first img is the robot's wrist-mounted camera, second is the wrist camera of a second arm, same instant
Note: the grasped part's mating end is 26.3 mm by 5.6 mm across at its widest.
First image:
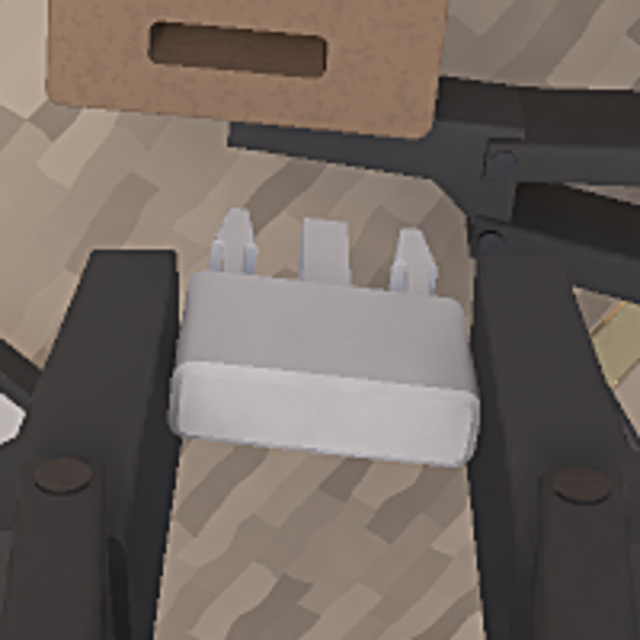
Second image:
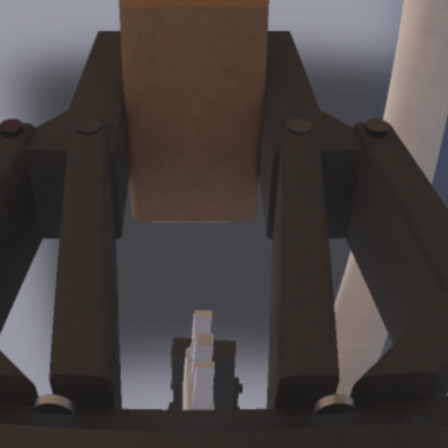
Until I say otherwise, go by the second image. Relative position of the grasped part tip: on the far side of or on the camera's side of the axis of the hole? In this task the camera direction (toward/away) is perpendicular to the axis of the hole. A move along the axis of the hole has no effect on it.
camera's side
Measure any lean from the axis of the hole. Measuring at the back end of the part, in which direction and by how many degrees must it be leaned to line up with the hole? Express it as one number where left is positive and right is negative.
-3°
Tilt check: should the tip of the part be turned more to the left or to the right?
left
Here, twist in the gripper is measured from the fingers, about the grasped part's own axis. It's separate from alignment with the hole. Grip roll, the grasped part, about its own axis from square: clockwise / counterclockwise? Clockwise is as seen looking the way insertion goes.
clockwise
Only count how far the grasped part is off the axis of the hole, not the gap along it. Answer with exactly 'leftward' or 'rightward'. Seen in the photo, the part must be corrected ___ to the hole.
leftward
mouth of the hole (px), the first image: (237, 49)
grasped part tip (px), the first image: (322, 239)
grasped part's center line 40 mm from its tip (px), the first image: (324, 393)
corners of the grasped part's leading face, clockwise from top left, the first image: (228, 207), (422, 230), (415, 272), (223, 249)
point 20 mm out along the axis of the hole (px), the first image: (229, 95)
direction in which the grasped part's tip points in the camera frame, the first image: [0.00, -0.46, 0.89]
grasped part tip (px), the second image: (204, 338)
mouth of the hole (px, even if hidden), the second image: (203, 145)
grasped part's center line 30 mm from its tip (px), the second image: (198, 393)
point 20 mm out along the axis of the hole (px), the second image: (202, 202)
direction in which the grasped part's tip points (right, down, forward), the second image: [0.06, -0.87, -0.49]
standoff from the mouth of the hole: 63 mm
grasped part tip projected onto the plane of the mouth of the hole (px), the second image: (206, 176)
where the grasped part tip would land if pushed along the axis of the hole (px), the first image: (326, 62)
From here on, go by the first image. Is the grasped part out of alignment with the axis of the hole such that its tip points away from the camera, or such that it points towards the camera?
away
